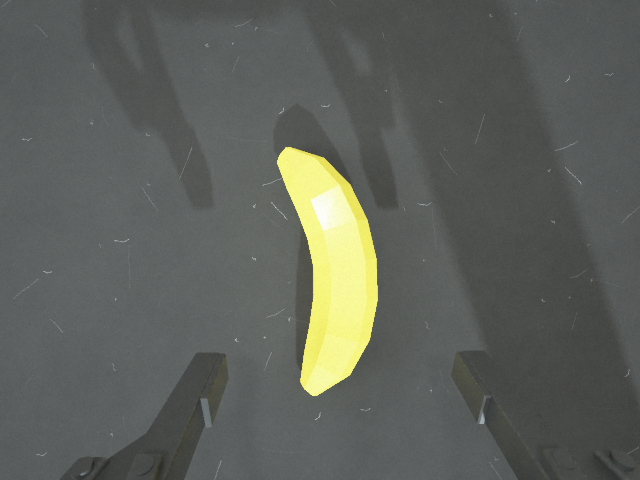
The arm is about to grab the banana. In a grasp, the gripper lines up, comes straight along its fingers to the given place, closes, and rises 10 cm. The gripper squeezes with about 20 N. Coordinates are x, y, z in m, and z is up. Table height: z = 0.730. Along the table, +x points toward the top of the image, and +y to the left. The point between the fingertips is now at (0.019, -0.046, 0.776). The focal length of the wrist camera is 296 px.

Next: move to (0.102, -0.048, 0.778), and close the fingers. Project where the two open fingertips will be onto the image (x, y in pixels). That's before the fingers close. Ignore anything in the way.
(236, 156) and (453, 157)

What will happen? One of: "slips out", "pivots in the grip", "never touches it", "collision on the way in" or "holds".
never touches it

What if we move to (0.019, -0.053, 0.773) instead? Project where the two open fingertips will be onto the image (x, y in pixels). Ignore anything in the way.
(247, 362) and (467, 360)
